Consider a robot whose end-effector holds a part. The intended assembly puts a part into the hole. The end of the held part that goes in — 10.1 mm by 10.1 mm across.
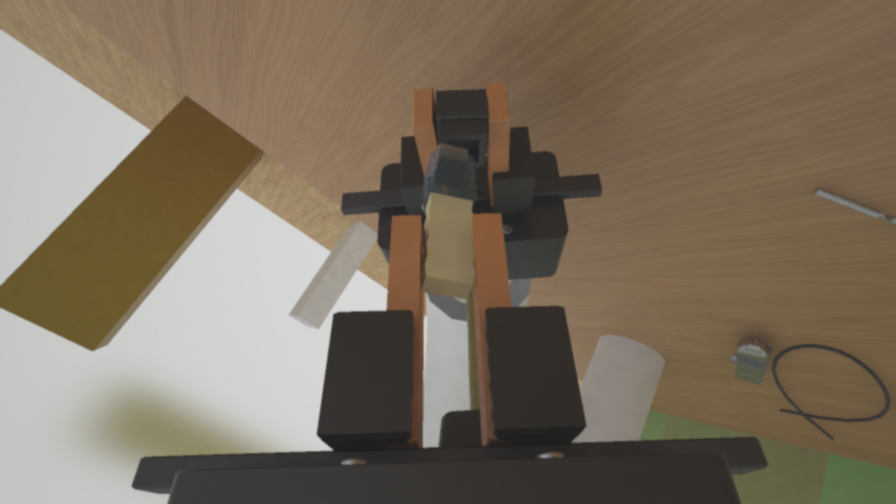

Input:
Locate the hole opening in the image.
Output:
[463, 151]
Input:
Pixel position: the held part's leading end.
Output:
[450, 157]
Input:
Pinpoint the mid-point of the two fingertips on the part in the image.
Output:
[447, 234]
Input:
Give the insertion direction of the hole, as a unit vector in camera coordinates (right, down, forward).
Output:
[-0.03, -0.82, 0.57]
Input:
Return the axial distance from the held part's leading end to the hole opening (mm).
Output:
7.4 mm
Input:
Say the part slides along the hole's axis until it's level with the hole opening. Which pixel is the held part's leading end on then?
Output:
[449, 142]
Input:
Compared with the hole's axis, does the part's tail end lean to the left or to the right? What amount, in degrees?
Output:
Left, 2°
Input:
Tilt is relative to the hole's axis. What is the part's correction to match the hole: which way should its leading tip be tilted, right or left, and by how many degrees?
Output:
Left, 2 degrees
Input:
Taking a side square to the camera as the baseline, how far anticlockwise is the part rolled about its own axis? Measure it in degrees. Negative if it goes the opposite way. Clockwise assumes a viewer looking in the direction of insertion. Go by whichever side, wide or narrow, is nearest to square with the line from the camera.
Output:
-13
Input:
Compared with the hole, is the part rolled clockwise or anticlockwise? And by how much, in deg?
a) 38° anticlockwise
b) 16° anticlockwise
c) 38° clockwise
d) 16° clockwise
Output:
d
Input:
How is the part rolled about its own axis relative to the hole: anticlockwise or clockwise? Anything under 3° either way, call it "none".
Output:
Clockwise
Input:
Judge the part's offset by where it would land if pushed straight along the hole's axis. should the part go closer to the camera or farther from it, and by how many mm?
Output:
farther from the camera, 4.7 mm
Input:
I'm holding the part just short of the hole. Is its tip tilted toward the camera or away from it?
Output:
Away from the camera.
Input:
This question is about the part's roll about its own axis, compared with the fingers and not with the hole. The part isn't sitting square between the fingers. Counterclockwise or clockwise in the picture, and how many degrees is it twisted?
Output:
Clockwise, 15°
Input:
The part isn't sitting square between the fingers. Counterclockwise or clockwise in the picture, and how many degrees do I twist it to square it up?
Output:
Counterclockwise, 15°
